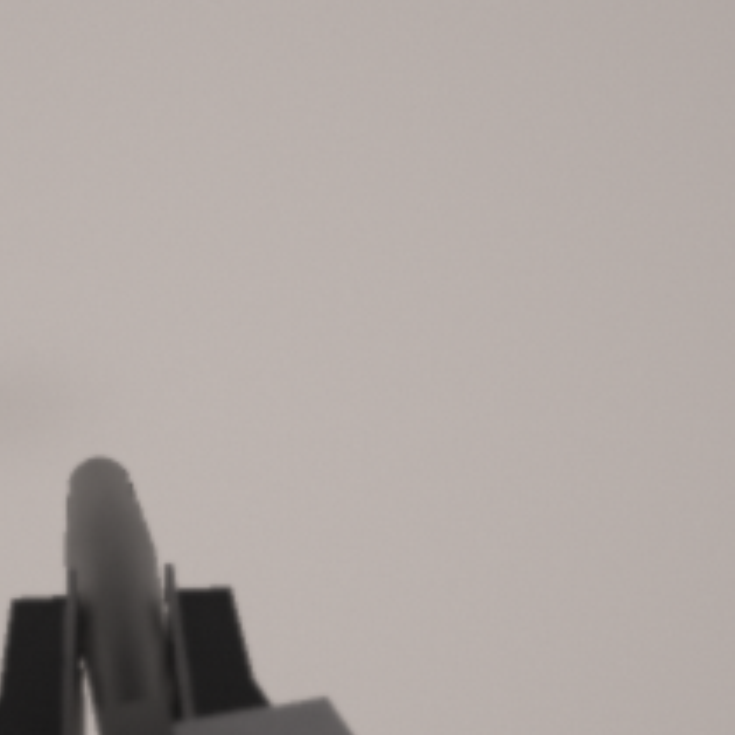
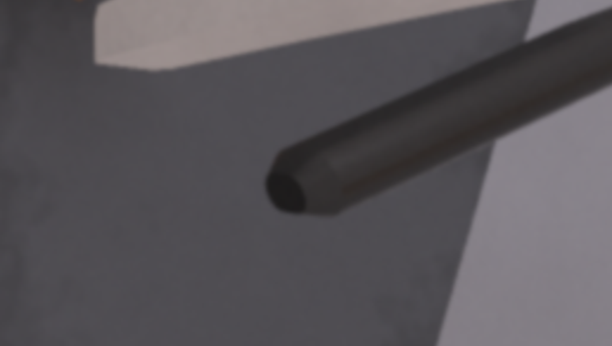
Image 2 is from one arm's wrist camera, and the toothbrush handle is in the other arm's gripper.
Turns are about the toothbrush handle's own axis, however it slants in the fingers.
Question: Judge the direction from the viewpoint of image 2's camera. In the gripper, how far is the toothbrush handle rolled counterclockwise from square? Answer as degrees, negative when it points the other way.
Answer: -6.7
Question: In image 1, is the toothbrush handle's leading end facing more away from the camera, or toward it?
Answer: Away
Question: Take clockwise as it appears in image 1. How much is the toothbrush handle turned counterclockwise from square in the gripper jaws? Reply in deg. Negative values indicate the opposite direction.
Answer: 6.7
